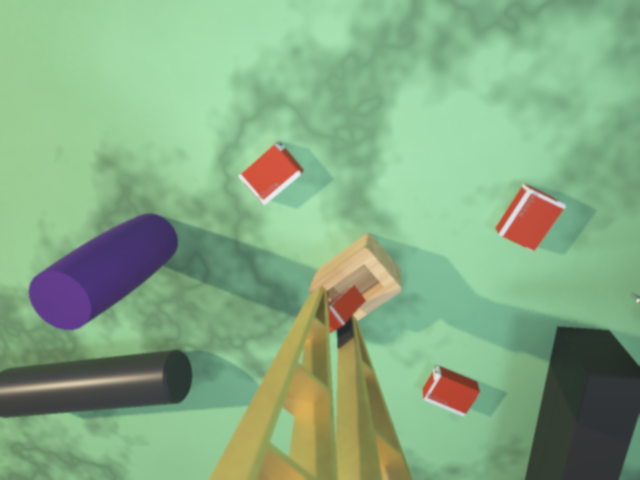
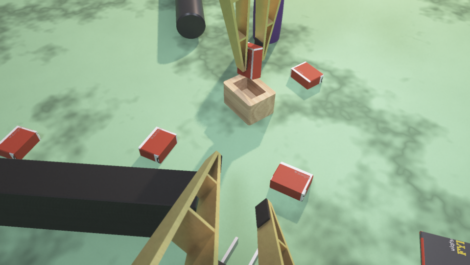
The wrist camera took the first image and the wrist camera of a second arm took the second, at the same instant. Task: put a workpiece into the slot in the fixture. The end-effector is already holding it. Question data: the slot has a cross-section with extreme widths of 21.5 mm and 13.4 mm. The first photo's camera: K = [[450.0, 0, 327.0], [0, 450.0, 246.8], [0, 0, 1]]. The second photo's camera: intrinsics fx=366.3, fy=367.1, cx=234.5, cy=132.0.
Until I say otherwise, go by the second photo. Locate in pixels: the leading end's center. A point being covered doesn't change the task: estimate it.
(248,75)

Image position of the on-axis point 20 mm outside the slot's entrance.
(250,64)

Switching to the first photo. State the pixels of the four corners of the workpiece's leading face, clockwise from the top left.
(329,302), (354,285), (365,299), (339,316)

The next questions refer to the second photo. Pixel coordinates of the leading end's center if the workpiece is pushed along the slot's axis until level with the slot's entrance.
(248,85)

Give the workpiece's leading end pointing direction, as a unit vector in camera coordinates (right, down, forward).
[-0.04, 0.88, 0.47]

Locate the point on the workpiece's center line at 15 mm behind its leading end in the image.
(249,54)

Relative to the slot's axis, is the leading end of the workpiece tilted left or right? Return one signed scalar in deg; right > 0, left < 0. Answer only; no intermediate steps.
-0.9

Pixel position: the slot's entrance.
(249,87)

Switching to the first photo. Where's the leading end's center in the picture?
(346,301)

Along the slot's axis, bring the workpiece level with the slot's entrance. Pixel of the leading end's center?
(348,291)

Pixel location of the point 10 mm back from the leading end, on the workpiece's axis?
(335,312)

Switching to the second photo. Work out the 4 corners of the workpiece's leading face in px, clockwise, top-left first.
(238,73), (245,72), (259,78), (252,79)

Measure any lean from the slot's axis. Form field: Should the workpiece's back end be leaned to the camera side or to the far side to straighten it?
The back end should be leaned 19.2° to the camera side.

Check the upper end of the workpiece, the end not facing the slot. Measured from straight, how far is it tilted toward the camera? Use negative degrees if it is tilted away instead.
-19.2°

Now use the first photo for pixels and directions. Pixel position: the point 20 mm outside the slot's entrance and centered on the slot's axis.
(349,313)

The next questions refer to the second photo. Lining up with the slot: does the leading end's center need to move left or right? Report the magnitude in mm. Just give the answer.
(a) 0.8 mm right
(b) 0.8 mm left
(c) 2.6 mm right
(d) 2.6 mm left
a

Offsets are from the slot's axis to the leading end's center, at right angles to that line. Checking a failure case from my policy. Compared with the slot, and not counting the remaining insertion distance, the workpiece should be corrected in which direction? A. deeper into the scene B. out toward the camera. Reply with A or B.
B

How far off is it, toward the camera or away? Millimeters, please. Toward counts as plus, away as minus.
-2.2 mm

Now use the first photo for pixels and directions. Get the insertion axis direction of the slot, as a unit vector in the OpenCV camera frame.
[0.14, -0.36, 0.92]

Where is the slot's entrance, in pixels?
(354,290)
